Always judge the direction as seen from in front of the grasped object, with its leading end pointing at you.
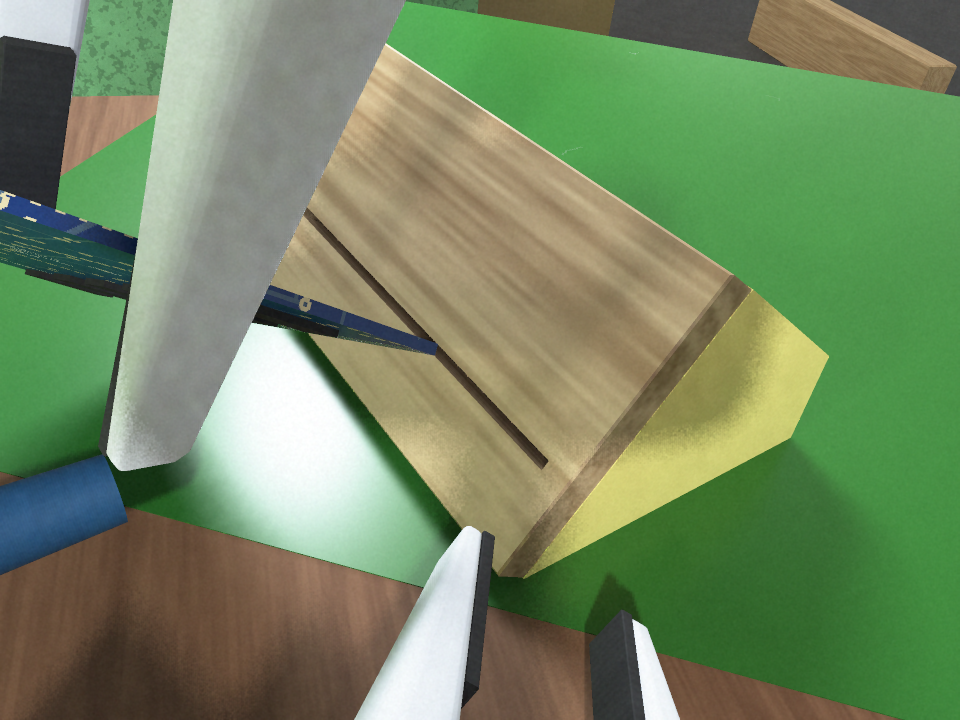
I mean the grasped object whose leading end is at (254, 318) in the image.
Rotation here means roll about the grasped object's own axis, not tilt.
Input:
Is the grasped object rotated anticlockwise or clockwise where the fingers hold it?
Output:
Clockwise
